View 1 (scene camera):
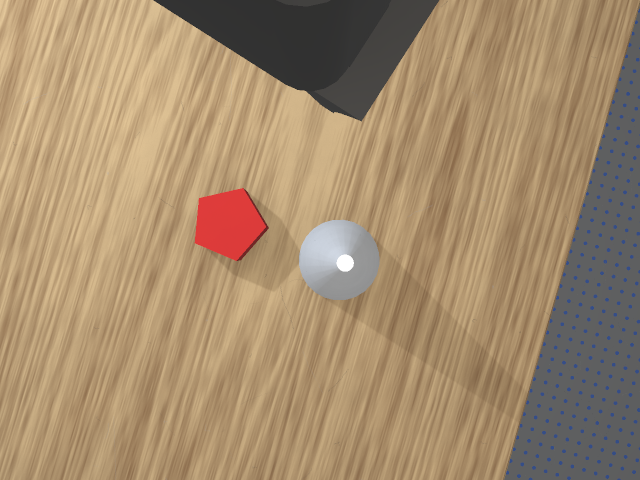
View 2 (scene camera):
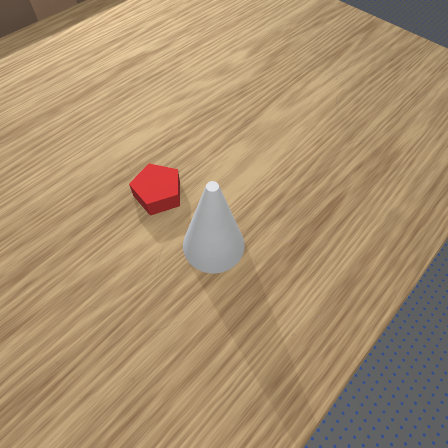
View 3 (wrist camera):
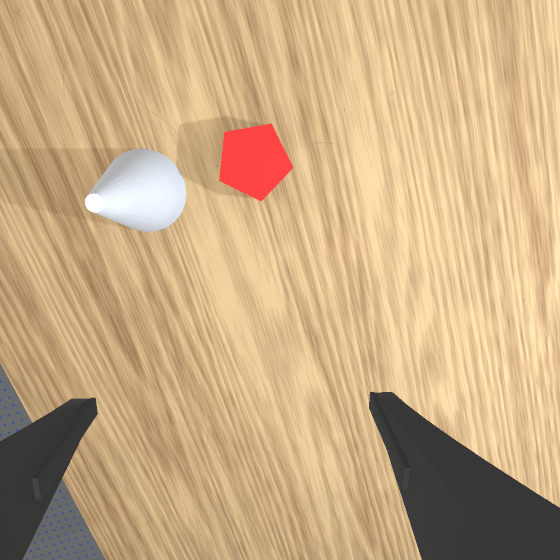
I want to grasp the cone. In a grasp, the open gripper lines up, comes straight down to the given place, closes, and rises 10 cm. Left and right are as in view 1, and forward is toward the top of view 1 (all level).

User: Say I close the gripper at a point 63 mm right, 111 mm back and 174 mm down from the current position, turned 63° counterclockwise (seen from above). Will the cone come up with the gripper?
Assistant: No
